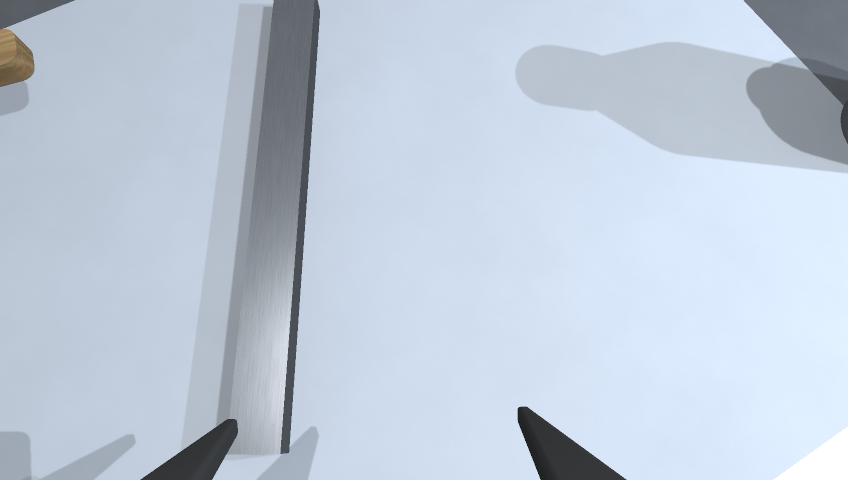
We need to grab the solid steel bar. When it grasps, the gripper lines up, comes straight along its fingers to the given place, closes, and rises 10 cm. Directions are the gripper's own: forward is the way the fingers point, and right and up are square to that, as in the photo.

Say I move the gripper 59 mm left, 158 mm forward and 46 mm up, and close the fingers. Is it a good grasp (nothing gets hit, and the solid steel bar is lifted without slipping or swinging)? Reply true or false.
true
